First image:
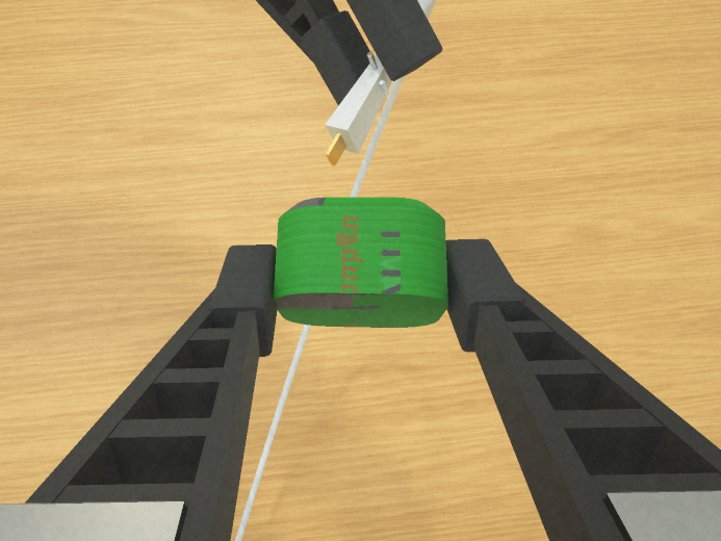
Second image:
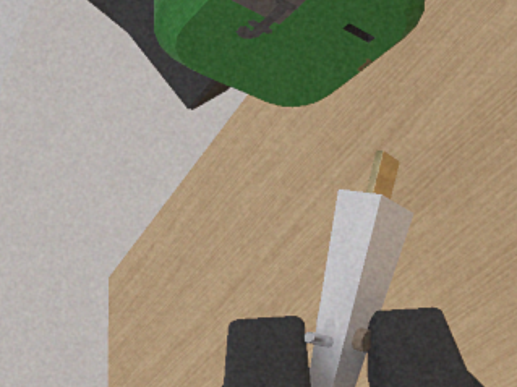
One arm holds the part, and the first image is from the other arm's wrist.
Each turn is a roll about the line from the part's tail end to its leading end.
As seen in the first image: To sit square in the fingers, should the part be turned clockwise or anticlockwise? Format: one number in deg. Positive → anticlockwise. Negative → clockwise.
+35
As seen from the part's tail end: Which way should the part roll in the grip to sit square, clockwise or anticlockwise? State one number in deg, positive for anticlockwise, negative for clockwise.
-35
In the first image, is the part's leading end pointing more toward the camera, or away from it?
toward
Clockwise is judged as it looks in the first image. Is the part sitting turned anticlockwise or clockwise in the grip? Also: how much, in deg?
clockwise, 35 degrees
